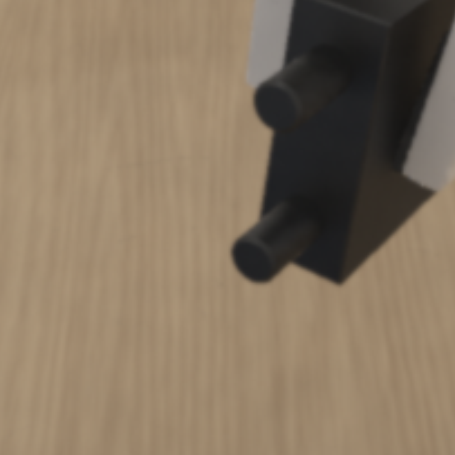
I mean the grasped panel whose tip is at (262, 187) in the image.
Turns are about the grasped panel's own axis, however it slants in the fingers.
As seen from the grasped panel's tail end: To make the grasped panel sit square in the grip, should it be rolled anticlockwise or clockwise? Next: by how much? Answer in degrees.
anticlockwise, 9°
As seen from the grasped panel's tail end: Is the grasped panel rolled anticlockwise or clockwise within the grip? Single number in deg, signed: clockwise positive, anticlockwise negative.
+9
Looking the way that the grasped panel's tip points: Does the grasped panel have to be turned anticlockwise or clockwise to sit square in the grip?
anticlockwise
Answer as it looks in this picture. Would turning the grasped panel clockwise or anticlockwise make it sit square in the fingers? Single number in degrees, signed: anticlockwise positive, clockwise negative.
-9
